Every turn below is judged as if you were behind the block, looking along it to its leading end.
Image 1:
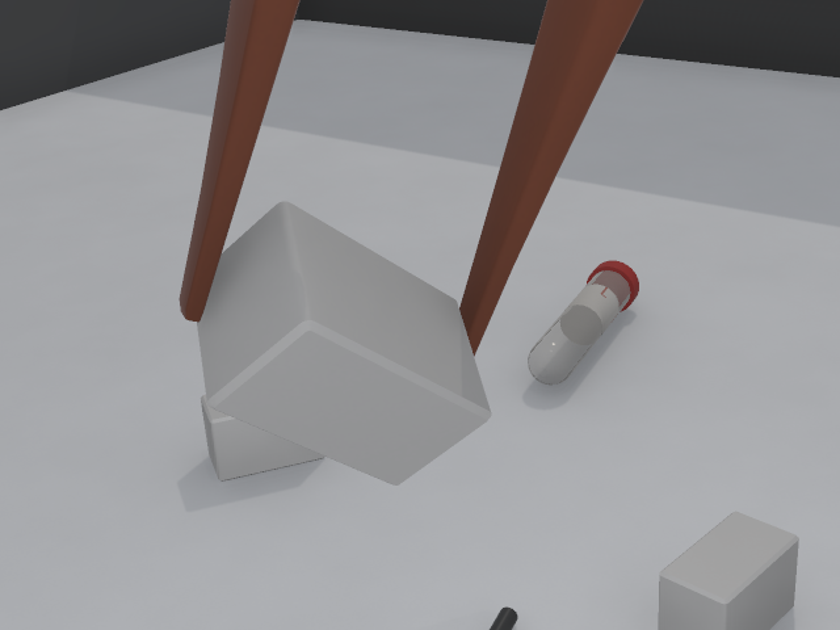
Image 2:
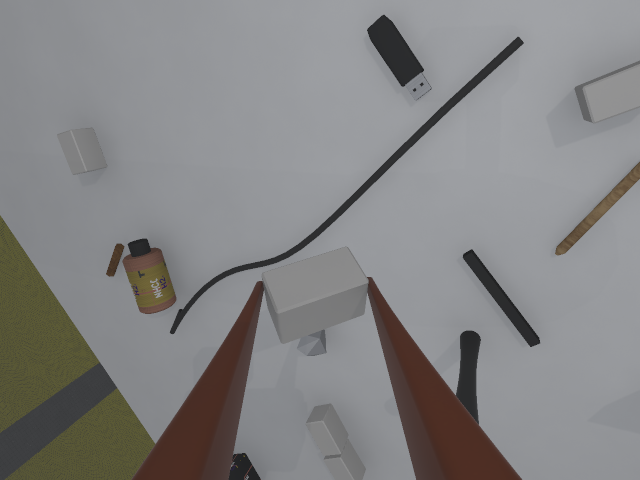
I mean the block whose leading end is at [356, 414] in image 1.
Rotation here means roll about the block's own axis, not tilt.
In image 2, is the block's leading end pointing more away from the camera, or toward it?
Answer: away

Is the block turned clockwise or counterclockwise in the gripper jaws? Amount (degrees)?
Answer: 20° counterclockwise

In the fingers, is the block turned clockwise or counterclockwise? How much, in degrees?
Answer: 20° counterclockwise
